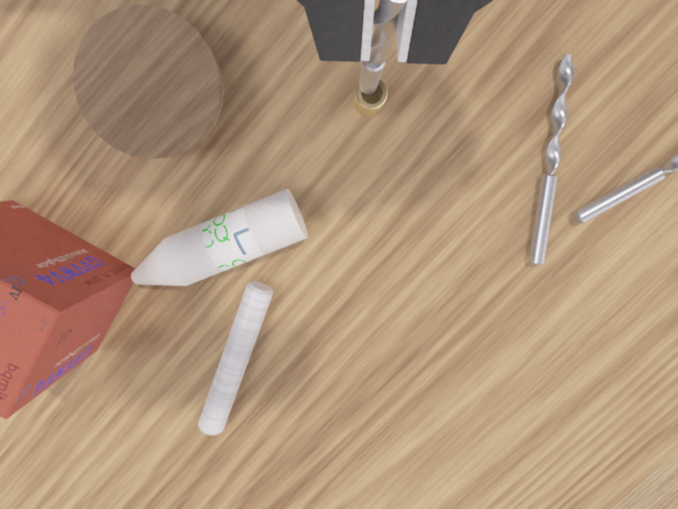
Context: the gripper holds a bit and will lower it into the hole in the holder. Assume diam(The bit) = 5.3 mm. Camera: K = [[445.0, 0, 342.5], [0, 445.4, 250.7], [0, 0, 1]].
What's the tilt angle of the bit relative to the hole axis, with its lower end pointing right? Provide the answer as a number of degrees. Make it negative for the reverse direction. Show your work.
Lower end at (368, 84)
50 mm back along its center line: (380, 33)
If it were straight, that would be at (384, 36)
The difference has a component of 4.7 px left
At about 5.49 px/mm, that's 4.7 / 5.49 = 0.9 mm
Its tail end leans asin(0.9 / 50) = 1° that way, so its lower end points right
So: 1
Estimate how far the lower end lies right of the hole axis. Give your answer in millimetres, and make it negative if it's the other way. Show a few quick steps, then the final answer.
Lower end at (368, 84), hole at (372, 92)
Gap along the axis ≈ 1.1 mm
Pushed straight in, it lands at (367, 85)
Its miss has a component of 4.3 px left
Scale that way ≈ 3.39 px/mm
Offset = 4.3 / 3.39 = 1.3 mm
So: -1.3
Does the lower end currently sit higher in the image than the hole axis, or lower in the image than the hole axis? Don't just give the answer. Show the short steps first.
Lower end at (368, 84), hole at (372, 92)
Gap along the axis ≈ 1.1 mm
Pushed straight in, it lands at (367, 85)
Its miss has a component of 7.1 px up in the image
Scale that way ≈ 3.56 px/mm
Offset = 7.1 / 3.56 = 2.0 mm
So: higher
